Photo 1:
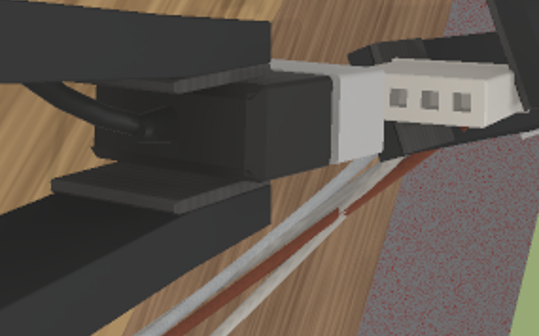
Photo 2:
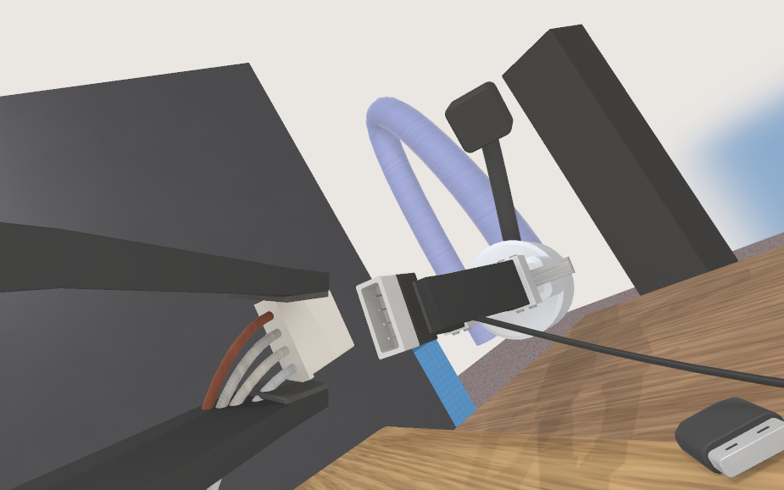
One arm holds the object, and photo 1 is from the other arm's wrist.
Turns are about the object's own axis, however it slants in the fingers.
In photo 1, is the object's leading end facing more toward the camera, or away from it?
Toward
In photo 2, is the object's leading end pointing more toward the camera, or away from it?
Away
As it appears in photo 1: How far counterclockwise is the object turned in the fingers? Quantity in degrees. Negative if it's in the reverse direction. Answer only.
-23
